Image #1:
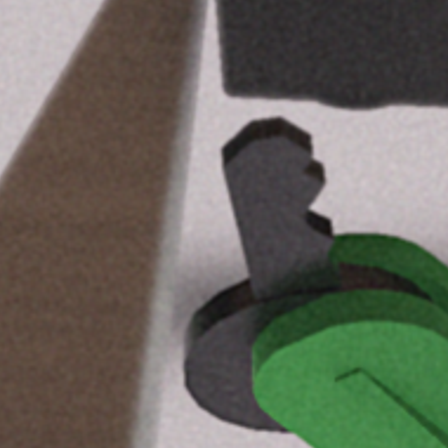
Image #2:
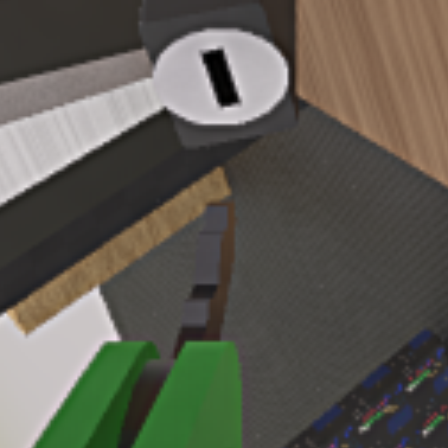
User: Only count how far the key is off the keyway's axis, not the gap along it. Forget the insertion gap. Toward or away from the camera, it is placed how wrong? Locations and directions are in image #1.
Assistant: Too much toward the camera
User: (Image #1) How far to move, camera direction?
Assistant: 0.6 mm away from the camera.
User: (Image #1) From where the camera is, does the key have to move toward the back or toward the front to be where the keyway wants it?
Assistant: back
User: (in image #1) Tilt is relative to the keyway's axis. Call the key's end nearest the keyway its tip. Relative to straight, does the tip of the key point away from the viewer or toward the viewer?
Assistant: away
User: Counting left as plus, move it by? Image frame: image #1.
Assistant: -7.3 mm
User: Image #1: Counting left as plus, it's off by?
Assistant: 7.3 mm
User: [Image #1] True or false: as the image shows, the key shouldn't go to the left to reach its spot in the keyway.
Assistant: True
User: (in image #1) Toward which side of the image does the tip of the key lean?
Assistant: Left
